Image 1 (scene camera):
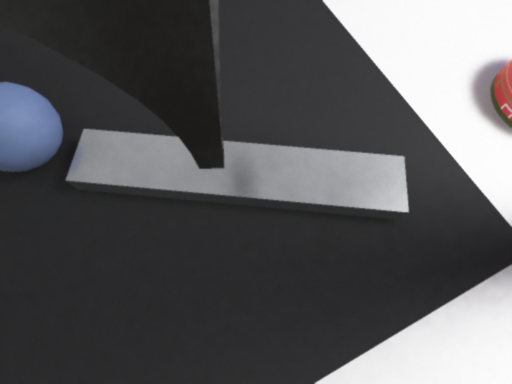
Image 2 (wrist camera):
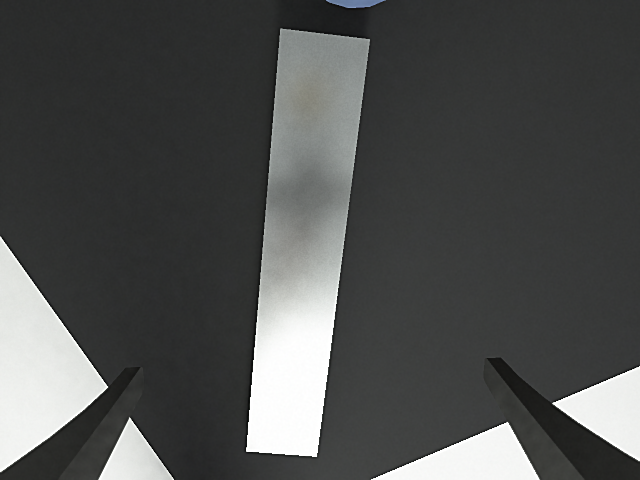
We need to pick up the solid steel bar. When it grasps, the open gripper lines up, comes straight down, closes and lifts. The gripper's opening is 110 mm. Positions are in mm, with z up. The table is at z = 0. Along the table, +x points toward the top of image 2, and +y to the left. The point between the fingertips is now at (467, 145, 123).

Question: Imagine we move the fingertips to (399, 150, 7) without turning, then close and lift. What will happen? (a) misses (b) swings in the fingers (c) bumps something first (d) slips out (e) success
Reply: b
